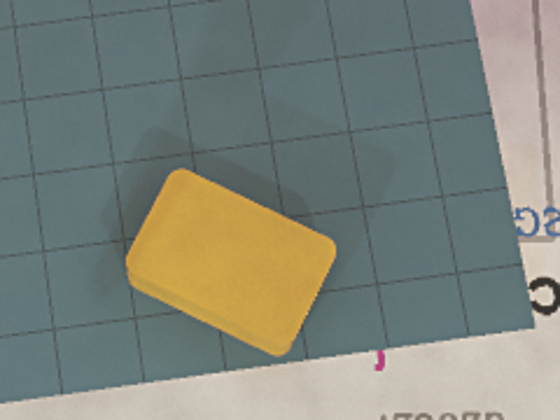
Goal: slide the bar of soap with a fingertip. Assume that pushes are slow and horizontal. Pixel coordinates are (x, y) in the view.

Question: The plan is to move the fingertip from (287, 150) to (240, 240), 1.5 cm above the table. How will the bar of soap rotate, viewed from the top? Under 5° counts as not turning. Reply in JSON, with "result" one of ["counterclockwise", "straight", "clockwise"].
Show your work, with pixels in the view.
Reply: In the view, it goes mostly down.
The center of mass is at (230, 263).
The push's line passes through the center of mass.
Pushing down, through the center of mass, slides it with almost no turn.
Answer: {"result": "straight"}
